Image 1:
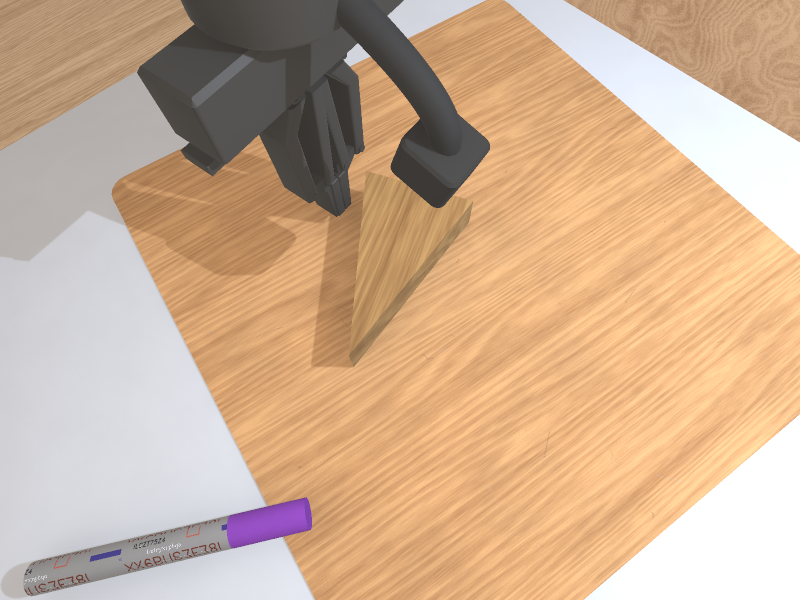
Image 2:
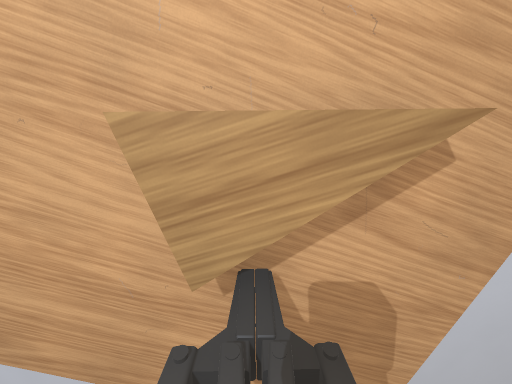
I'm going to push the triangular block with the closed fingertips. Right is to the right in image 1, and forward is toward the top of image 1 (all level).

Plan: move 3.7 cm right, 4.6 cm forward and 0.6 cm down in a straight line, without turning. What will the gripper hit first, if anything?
The triangular block
